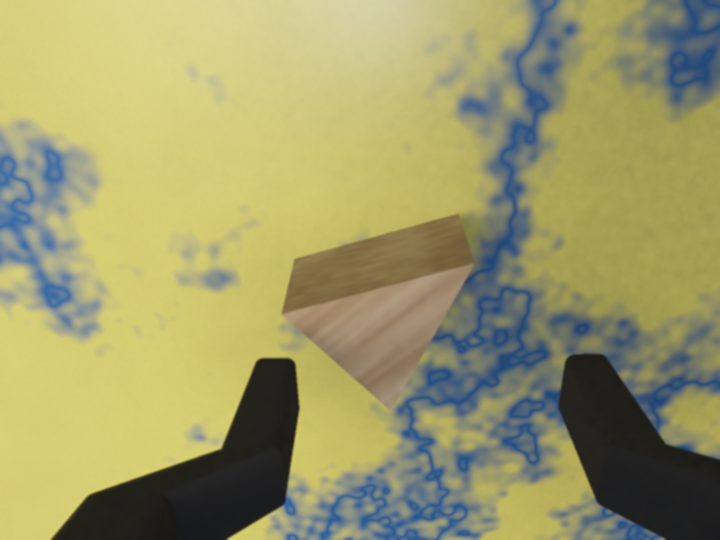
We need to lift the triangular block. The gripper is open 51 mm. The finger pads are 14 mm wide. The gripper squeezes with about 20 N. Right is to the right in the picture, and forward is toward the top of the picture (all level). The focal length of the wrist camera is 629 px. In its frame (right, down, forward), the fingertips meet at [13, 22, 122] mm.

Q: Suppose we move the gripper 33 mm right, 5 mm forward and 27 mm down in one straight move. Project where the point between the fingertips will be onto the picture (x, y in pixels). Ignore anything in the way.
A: [565, 295]

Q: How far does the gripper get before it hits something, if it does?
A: About 21 mm

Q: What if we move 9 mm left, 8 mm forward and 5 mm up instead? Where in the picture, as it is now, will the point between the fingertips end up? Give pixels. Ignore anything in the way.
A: [381, 367]

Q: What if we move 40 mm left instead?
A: [221, 383]

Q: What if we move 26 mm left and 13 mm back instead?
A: [298, 434]

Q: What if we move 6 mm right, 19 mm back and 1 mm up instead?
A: [451, 460]
